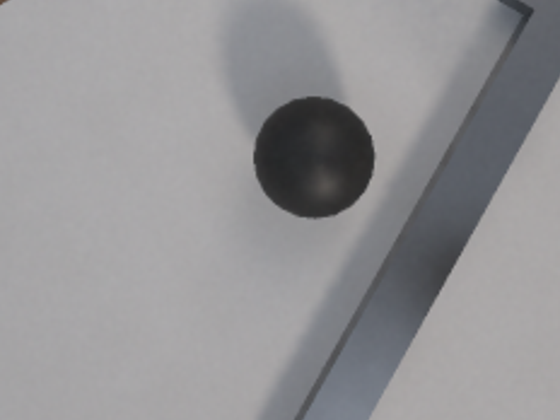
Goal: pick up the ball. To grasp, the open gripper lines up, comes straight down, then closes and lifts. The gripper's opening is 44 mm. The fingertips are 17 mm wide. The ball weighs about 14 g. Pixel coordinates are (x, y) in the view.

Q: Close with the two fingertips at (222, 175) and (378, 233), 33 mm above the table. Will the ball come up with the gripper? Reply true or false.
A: false
